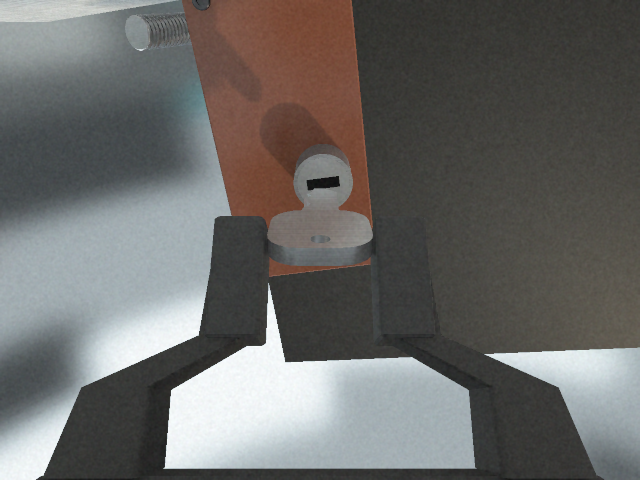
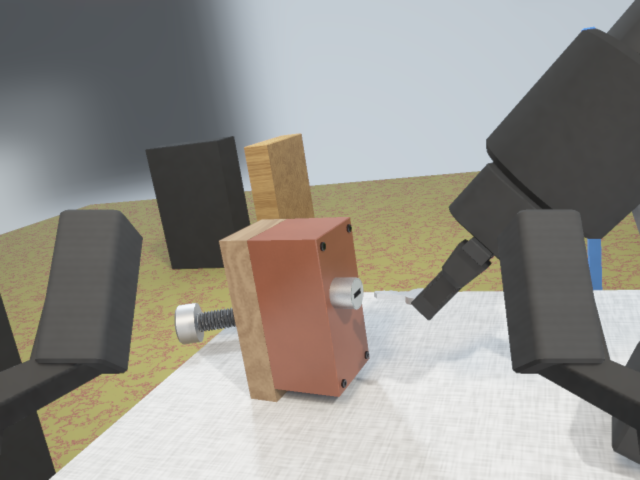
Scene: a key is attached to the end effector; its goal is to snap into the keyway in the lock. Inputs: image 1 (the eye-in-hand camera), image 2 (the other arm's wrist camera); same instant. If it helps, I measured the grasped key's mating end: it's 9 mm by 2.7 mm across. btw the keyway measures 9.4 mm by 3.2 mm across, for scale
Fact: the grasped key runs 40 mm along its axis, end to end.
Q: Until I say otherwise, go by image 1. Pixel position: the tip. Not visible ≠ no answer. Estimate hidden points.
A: [319, 193]
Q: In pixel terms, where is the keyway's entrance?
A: [323, 183]
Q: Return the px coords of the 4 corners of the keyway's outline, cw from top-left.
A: [306, 180], [338, 175], [340, 186], [307, 190]
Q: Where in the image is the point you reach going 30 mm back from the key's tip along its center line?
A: [319, 236]
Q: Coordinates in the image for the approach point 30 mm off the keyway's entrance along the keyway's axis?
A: [324, 222]
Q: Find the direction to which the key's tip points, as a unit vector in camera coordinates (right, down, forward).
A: [-0.01, -0.39, 0.92]
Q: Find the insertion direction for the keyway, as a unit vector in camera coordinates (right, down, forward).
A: [0.00, -0.42, 0.91]
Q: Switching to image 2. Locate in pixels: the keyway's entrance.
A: [357, 293]
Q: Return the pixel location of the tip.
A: [374, 293]
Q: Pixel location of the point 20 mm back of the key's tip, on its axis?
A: [410, 296]
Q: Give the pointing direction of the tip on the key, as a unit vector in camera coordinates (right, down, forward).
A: [-0.89, -0.01, 0.46]
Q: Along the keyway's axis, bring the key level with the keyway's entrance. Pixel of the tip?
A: [358, 293]
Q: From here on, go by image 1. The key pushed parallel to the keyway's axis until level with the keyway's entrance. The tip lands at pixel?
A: [319, 182]
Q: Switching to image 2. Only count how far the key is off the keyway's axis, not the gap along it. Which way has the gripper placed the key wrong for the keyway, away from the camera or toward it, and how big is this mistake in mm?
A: Away from the camera, 1.2 mm.
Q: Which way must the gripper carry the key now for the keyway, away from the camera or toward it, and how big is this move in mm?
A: Toward the camera, 1.2 mm.
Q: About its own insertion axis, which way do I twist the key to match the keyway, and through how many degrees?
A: Counterclockwise, through 8 degrees.
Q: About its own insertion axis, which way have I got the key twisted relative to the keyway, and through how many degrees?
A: Clockwise, through 8 degrees.
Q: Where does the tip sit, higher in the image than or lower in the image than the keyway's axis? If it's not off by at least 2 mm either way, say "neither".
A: neither
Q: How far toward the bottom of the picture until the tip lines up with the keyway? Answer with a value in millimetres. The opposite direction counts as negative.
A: 0.1
